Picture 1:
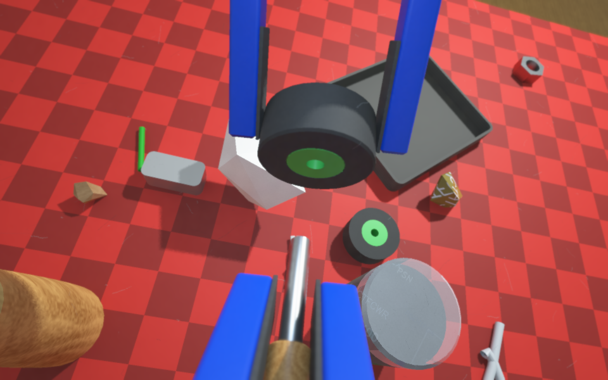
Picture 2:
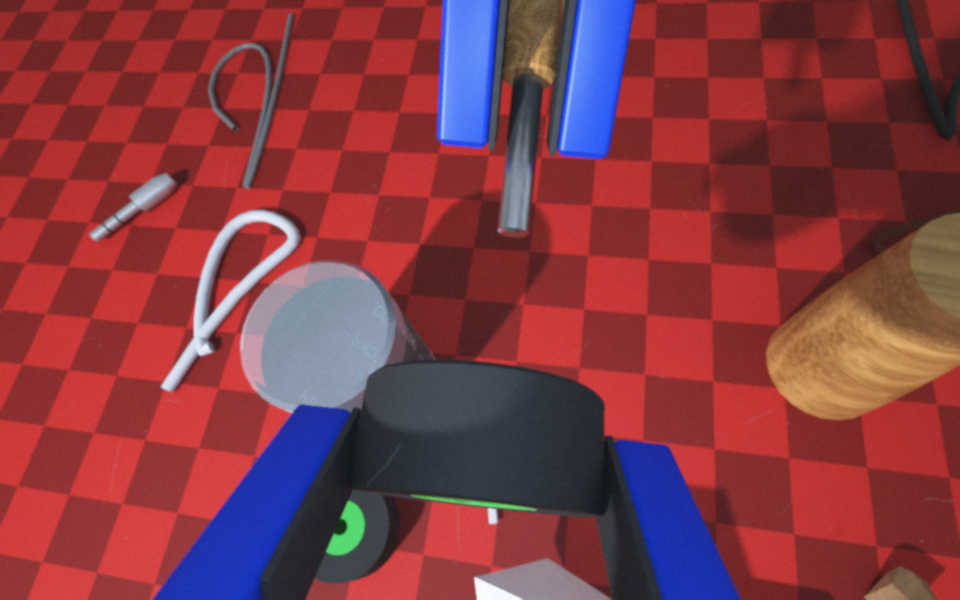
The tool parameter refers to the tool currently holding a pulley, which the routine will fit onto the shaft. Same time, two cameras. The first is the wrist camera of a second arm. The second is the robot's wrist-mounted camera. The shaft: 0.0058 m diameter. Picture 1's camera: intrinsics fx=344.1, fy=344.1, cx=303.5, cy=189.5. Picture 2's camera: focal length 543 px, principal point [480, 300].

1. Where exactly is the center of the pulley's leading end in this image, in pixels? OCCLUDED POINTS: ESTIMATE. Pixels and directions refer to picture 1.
[315, 164]

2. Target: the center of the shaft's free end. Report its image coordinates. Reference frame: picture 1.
[300, 240]

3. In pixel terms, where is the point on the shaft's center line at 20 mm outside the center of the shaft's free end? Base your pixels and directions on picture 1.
[306, 189]

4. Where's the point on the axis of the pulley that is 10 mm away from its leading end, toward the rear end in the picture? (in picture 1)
[317, 139]

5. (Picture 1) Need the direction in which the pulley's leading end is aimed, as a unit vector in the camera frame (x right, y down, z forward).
[-0.10, 0.90, -0.42]

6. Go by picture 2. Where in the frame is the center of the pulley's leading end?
[485, 392]

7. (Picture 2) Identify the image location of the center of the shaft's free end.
[513, 234]

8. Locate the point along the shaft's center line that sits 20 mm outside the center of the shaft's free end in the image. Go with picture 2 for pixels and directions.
[502, 344]

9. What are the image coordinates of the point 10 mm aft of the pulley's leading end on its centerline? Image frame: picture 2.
[478, 452]

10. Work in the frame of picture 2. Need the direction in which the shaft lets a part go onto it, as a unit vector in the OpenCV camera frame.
[0.10, -0.99, 0.10]

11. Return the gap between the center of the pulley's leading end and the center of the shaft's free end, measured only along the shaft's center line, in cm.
2.87 cm

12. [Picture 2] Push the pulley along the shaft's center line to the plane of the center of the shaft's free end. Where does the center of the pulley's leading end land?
[501, 229]

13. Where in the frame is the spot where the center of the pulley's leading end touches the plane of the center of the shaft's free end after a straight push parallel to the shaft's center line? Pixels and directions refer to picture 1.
[309, 234]

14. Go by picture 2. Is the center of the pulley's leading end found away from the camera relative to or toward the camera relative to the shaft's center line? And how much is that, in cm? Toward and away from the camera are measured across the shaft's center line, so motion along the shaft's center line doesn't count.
toward, 0.32 cm

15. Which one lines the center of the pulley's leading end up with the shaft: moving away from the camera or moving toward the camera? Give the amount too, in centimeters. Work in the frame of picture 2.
away, 0.32 cm

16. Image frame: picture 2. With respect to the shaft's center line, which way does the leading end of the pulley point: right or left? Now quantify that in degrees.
0°

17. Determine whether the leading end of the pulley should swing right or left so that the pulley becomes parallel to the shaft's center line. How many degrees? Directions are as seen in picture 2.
0°

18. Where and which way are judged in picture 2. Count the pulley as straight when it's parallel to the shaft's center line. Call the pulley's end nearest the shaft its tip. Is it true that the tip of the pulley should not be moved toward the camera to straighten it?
No

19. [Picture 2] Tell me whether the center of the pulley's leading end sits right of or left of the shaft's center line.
left

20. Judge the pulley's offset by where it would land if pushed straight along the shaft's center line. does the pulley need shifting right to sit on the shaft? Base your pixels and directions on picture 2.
yes

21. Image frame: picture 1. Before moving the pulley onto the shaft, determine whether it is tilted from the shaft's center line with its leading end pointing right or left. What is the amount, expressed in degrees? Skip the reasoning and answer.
0°

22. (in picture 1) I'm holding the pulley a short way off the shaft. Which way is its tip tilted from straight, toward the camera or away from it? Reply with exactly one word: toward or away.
away
